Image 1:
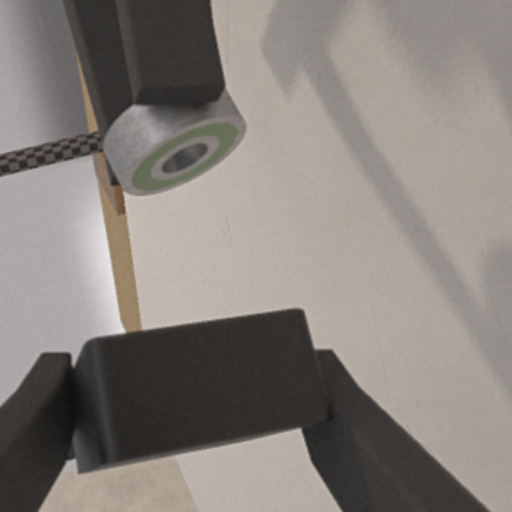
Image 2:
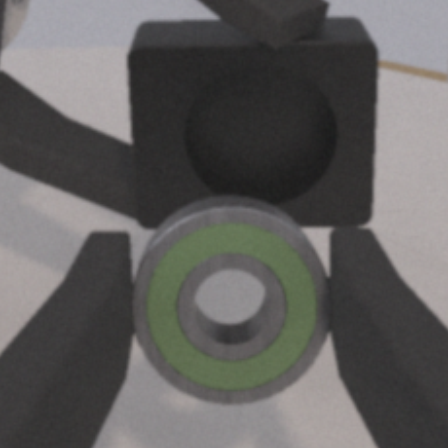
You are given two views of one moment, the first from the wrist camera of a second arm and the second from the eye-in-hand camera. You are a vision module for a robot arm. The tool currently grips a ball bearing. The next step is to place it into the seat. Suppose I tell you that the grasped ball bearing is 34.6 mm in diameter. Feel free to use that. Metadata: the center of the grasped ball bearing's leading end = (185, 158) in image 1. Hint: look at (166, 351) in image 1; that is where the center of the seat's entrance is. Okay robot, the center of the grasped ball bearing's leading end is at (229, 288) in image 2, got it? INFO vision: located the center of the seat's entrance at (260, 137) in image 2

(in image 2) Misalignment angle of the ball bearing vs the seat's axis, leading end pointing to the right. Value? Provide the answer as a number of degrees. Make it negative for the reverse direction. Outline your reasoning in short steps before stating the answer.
Leading end at (229, 288)
10 mm back along its center line: (231, 305)
If it were straight, that would be at (229, 319)
The difference has a component of 2.5 px to the right
At about 5.78 px/mm, that's 2.5 / 5.78 = 0.4 mm
Its tail end leans asin(0.4 / 10) = 2° that way, so its leading end points to the left
Answer: -2
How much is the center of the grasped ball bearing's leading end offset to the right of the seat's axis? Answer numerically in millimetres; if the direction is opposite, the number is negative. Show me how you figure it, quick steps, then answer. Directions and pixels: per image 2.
Leading end at (229, 288), seat at (260, 137)
Gap along the axis ≈ 45.6 mm
Pushed straight in, it lands at (227, 185)
Its miss has a component of 35.8 px to the left
Scale that way ≈ 4.35 px/mm
Offset = 35.8 / 4.35 = 8.2 mm
Answer: -8.2
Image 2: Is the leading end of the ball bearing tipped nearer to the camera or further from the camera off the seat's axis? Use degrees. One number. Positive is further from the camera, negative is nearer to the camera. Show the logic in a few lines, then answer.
If it were straight, the ball bearing would be seen about 31° from end-on
It's seen about 16° from end-on
Its tail end leans 31 - 16 = 15° nearer to the camera, so its leading end points further from the camera
Answer: 15
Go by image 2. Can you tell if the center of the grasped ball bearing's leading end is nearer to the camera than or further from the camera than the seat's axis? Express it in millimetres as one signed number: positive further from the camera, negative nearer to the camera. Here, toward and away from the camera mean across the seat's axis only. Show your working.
Image 2: leading end at (229, 288), seat at (260, 137)
Image 1: leading end at (185, 158), seat at (166, 351)
Let g be the gap along the axis, d the offset away from image 2's camera, and s the offset to the right in image 2
s ≈ -8.2 mm
In image 2 it looks 27.1 mm out along the axis: 0.37 g + 0.93 d + 0.05 s = 27.1
In image 1 it looks 45.8 mm out along the axis: 0.99 g - 0.04 d - 0.15 s = 45.8
Solving: g = 45.5 mm, d = 11.5 mm
Answer: 11.5
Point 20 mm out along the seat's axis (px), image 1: (151, 270)
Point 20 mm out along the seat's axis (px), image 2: (264, 172)
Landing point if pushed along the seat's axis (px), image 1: (224, 337)
